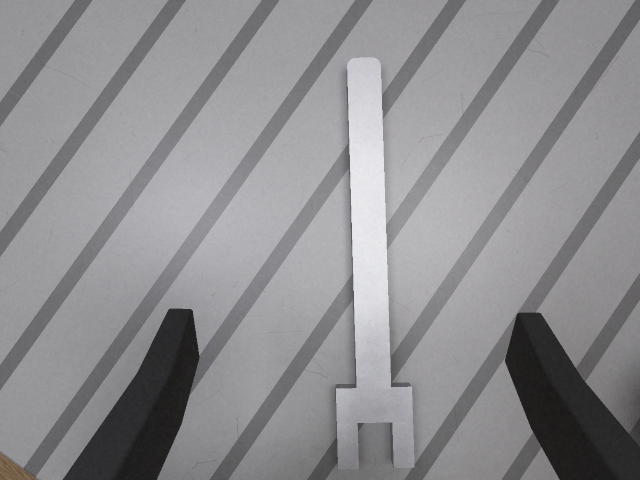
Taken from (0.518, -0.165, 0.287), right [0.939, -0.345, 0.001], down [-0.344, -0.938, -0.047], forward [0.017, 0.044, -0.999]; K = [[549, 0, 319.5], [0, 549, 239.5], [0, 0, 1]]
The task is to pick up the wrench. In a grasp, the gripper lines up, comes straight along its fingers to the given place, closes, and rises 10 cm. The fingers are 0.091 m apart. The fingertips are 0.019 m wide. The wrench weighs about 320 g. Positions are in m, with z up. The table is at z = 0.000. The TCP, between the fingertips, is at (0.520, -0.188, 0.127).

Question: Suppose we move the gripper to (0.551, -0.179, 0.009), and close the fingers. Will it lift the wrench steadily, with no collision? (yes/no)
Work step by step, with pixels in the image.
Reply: Open fingertips: (300, 268) and (480, 270)
Their height above the table: 0.009 m
Way in: clear.
The fingers overlap it by 0.008 m from their tips.
Width at the pads: 0.016 m
Once gripped, the pads press on it head-on.
Weight: about 320 g
Center of mass: (369, 278)
The pads can hold that.
Answer: yes

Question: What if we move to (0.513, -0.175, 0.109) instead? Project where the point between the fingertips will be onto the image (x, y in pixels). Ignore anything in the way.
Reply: (317, 300)

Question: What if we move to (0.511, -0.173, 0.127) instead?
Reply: (307, 301)
